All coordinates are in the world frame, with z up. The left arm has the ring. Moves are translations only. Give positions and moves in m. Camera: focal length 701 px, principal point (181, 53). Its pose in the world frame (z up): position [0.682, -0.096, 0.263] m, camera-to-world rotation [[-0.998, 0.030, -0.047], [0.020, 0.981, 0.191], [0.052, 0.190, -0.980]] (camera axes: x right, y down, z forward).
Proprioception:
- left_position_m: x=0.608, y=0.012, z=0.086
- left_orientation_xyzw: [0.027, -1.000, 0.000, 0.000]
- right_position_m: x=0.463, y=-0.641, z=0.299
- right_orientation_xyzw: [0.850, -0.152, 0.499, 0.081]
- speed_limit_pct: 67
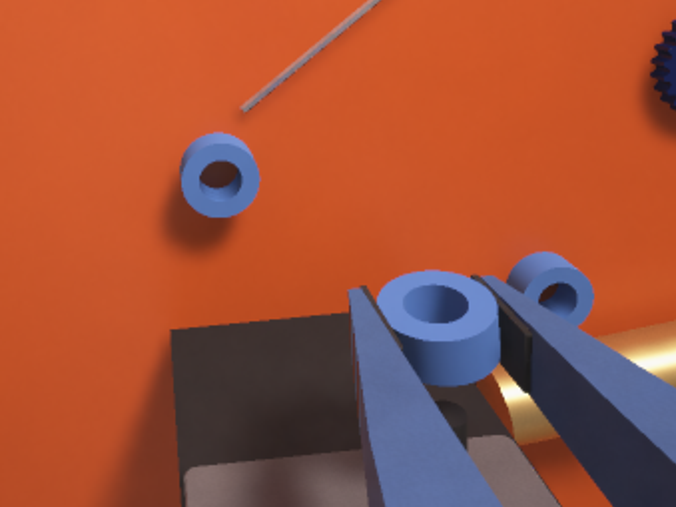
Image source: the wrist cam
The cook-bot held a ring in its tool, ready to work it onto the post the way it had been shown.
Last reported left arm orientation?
[0.027, -1.000, 0.000, 0.000]
